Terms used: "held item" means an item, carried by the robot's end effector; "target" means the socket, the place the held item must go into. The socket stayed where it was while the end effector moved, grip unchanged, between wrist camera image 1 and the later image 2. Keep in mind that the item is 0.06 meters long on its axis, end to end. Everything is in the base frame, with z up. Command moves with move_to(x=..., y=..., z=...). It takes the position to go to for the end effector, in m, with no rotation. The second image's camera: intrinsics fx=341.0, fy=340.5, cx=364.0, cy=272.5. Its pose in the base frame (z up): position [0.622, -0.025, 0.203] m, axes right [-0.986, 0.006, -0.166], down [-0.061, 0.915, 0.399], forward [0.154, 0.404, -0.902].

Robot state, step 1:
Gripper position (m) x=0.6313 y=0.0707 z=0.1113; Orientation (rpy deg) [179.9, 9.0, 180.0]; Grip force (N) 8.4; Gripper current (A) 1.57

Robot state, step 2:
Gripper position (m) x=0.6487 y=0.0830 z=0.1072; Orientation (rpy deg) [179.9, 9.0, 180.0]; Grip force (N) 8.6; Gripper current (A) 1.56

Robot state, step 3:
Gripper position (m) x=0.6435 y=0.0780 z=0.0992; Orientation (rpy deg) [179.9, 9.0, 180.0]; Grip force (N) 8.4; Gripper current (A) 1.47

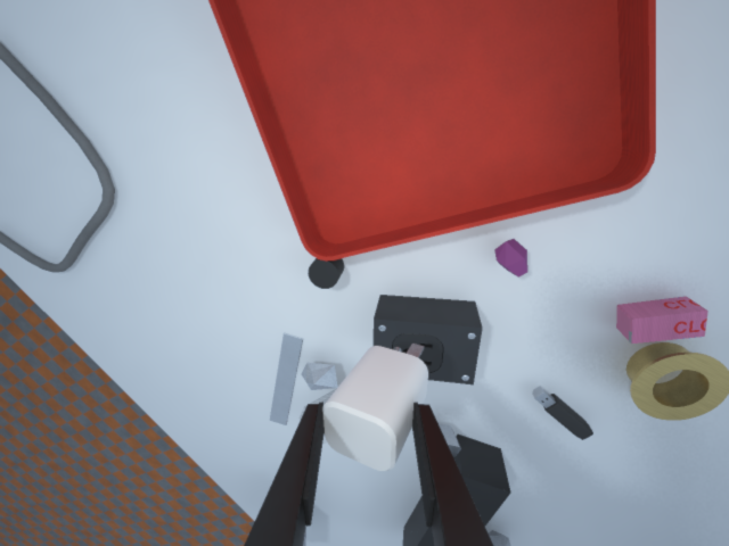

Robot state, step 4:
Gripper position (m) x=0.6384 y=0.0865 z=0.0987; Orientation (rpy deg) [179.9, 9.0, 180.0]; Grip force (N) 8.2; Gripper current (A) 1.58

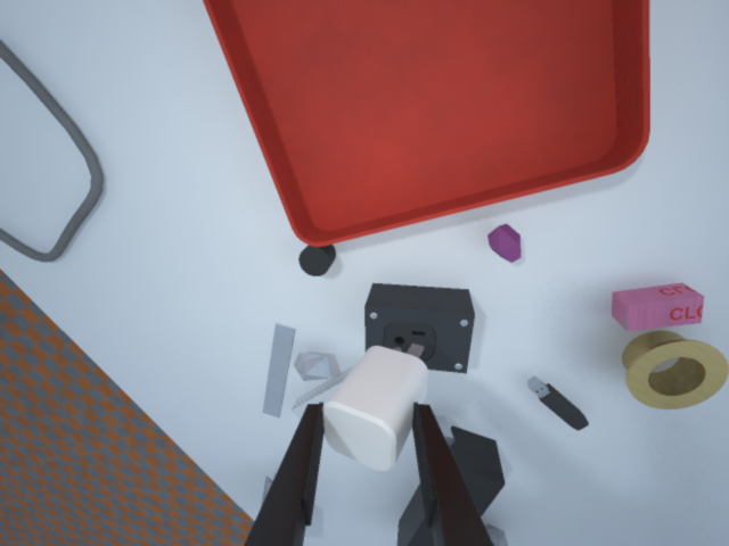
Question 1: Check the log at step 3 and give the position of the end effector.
x=0.6435 y=0.0780 z=0.0992
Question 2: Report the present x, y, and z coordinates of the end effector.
x=0.6384 y=0.0865 z=0.0987
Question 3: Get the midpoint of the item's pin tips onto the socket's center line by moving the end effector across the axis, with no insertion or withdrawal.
move_to(x=0.6386, y=0.0945, z=0.0987)
